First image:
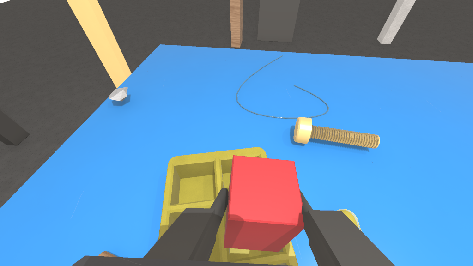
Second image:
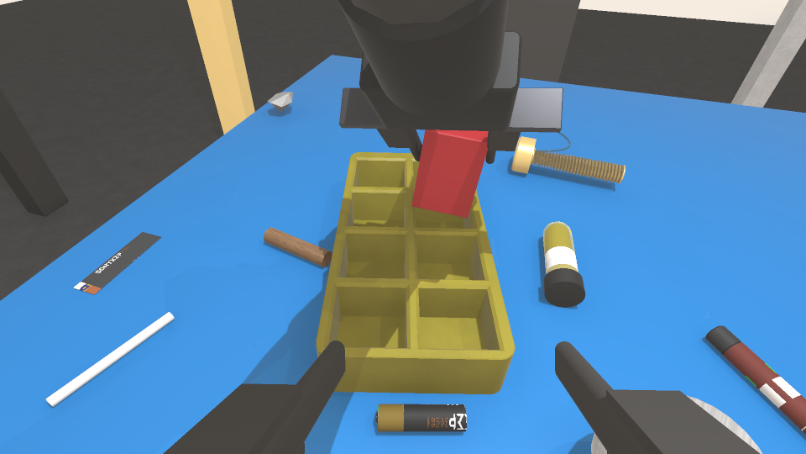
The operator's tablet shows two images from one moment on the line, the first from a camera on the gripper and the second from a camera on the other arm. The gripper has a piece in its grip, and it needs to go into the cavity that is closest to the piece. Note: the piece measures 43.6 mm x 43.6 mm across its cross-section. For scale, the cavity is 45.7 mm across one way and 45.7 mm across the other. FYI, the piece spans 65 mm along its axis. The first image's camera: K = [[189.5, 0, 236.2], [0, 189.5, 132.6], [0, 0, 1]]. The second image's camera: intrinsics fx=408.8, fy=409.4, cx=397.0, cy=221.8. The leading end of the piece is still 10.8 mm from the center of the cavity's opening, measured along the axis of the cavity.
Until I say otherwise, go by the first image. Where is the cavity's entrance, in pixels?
[252, 226]

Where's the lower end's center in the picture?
[250, 221]

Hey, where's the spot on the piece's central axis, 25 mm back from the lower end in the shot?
[255, 210]

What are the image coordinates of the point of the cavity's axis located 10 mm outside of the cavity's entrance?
[252, 222]

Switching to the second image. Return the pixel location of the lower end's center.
[442, 197]

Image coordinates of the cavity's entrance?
[442, 208]

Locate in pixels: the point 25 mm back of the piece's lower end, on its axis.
[448, 170]

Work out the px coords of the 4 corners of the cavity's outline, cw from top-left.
[414, 191], [467, 192], [474, 227], [415, 225]

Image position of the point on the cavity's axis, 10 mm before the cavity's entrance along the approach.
[444, 198]

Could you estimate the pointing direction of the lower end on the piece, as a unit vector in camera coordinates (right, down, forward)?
[-0.12, 0.77, 0.63]

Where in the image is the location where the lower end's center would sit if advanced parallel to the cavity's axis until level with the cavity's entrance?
[441, 207]

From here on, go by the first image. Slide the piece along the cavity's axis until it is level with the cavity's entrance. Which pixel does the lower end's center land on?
[250, 225]

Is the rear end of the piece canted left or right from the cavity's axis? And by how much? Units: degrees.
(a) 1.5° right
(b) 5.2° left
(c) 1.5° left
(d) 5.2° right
d

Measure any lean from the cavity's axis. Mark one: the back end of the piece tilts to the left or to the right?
right

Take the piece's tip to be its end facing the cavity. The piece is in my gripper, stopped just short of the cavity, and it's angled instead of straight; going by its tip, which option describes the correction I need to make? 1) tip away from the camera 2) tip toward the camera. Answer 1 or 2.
1

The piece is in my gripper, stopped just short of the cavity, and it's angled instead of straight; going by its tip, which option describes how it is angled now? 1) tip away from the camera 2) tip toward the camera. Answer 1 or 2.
2

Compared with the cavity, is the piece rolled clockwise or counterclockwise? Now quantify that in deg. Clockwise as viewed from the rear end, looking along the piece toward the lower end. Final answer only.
10.6° clockwise

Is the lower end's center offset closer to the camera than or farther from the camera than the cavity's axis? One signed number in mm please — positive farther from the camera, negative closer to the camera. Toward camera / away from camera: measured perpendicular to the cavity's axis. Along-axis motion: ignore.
1

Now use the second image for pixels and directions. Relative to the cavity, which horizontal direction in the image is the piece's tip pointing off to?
Left

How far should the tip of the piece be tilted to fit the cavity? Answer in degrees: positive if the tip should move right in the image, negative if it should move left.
+5.5°
